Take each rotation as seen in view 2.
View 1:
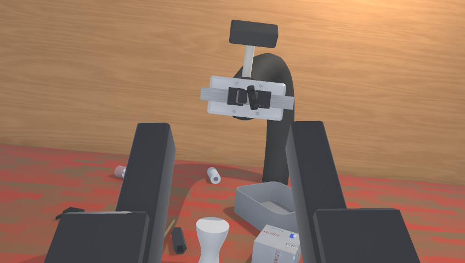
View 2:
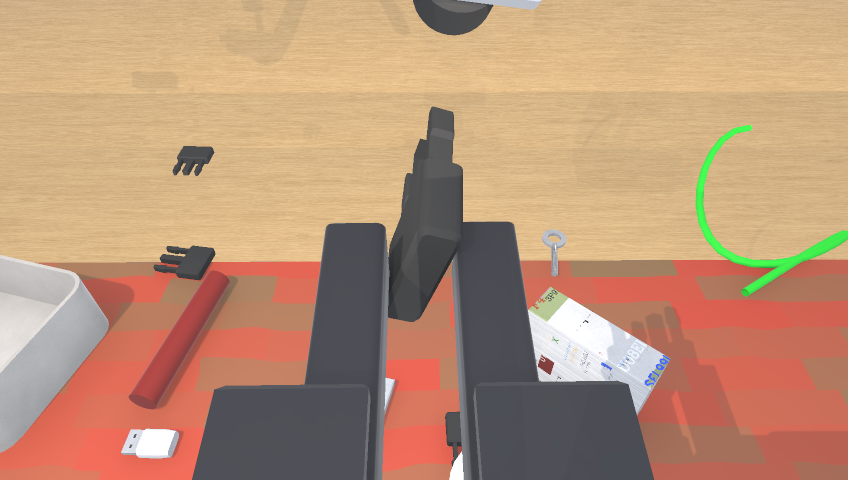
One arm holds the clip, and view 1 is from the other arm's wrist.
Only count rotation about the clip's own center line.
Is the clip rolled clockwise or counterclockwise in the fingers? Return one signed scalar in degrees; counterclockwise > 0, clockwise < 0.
-17

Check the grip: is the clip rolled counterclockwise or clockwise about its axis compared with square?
clockwise
